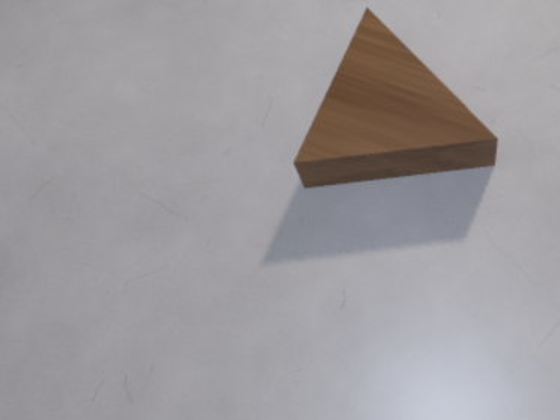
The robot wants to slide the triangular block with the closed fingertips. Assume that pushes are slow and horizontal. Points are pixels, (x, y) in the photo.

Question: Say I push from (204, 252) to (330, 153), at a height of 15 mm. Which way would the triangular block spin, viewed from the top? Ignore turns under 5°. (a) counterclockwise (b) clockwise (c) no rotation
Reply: c
